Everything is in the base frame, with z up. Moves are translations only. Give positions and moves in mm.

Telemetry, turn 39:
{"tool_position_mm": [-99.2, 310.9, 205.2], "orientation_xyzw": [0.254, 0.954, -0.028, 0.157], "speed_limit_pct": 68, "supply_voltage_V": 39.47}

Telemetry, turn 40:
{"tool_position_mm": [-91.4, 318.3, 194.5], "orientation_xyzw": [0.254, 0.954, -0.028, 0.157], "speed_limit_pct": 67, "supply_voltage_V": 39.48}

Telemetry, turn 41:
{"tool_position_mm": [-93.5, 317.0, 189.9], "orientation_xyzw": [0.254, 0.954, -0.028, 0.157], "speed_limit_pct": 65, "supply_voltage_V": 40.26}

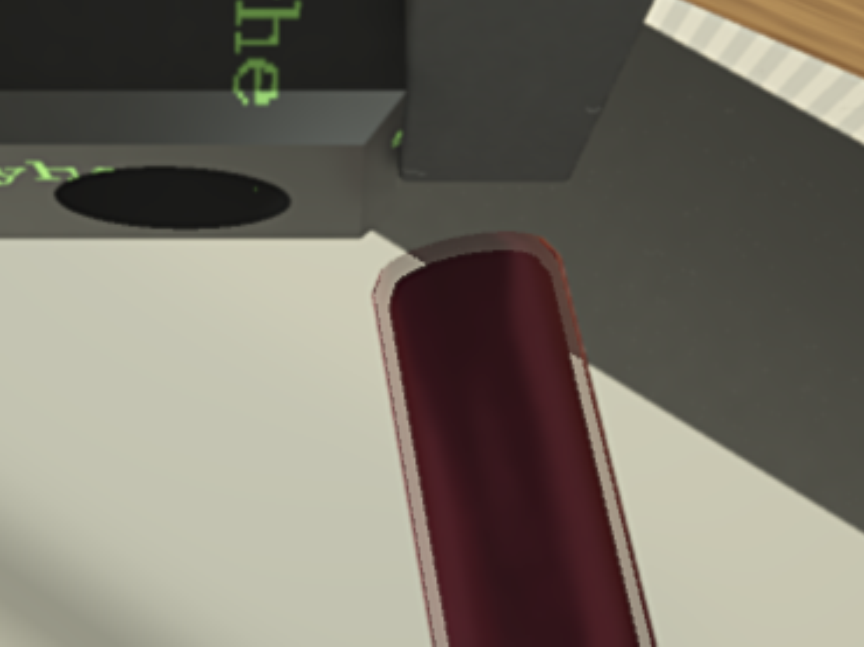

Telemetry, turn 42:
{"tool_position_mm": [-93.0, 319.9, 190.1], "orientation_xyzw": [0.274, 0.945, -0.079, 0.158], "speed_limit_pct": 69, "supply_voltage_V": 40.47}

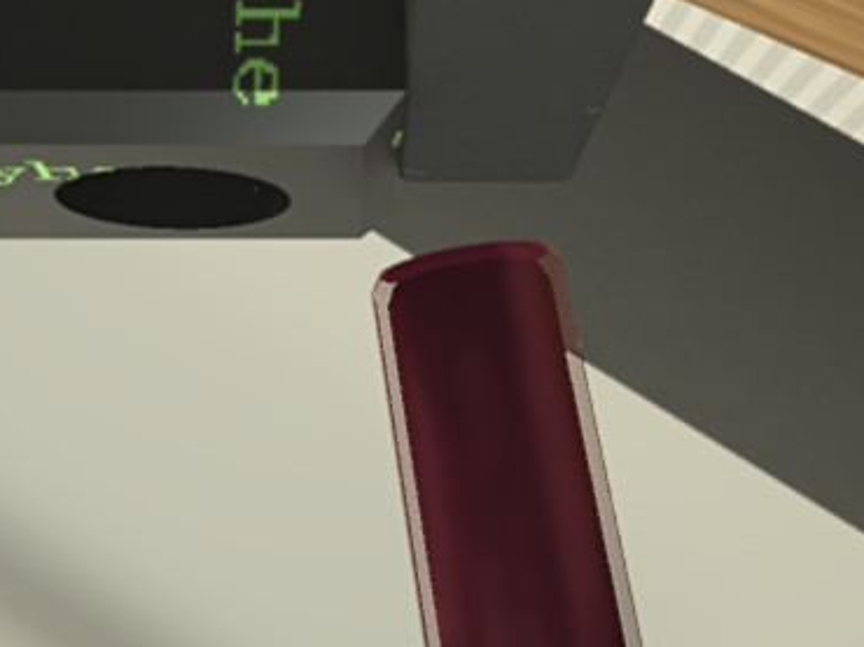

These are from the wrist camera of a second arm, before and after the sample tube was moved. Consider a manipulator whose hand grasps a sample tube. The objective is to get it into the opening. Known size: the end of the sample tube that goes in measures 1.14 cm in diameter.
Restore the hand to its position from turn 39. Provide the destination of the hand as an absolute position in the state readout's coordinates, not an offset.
[-99.2, 310.9, 205.2]
